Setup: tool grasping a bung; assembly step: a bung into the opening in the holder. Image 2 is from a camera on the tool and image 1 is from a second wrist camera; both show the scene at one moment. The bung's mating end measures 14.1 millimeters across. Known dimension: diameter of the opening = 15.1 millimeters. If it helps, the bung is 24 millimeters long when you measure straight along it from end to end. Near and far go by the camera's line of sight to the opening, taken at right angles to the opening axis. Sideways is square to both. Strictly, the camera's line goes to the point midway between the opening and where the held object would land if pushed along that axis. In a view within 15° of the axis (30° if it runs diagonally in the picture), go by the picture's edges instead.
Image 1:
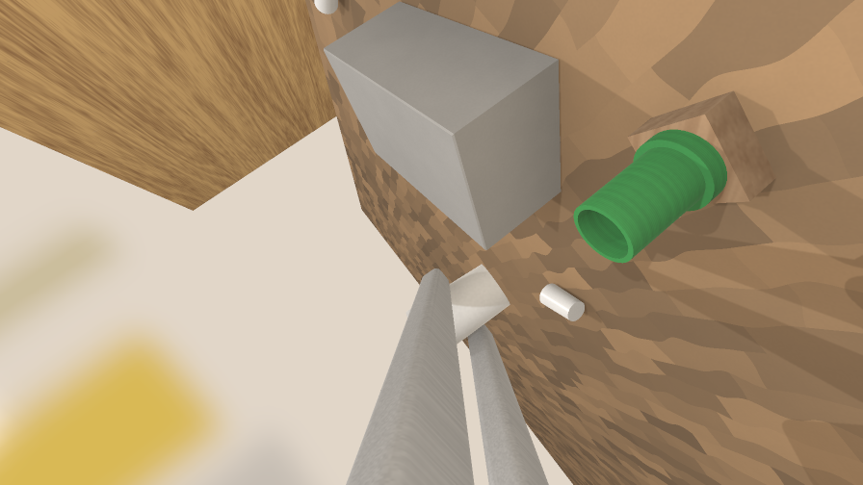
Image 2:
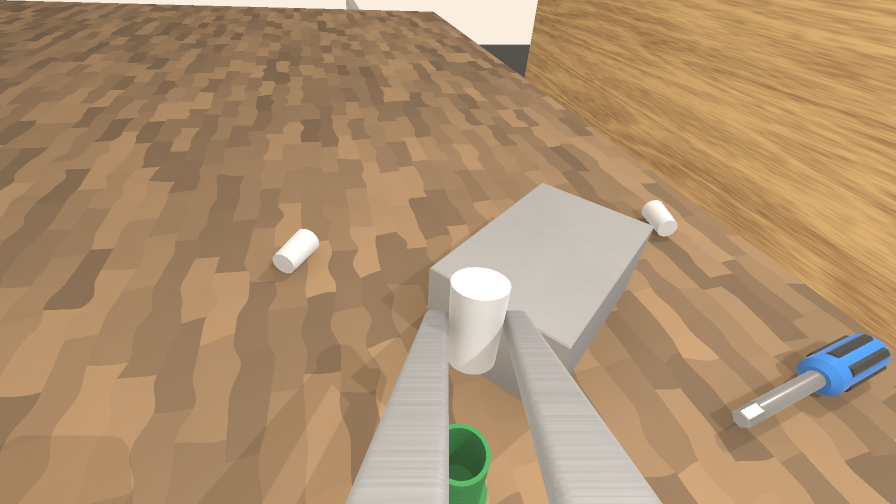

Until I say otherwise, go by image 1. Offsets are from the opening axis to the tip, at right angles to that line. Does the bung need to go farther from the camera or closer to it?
Closer to the camera, by 12.0 mm.
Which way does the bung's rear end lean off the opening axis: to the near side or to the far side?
Far side
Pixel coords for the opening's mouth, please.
(601, 234)
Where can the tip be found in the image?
(495, 284)
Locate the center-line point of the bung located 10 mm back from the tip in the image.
(464, 305)
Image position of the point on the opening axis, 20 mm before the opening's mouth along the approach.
(542, 284)
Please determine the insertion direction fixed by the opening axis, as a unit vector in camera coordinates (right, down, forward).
[0.78, -0.60, 0.17]
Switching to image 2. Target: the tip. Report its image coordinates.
(470, 356)
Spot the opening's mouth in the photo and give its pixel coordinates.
(460, 453)
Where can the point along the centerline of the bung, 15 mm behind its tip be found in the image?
(476, 312)
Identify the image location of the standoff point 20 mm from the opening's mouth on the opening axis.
(466, 416)
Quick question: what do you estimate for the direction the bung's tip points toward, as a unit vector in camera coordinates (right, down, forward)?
[-0.07, 0.88, 0.48]
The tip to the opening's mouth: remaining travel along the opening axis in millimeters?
25.9 mm
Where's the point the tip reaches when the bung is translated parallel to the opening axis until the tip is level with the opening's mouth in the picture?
(462, 407)
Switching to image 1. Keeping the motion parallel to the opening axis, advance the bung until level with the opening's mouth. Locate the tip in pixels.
(565, 227)
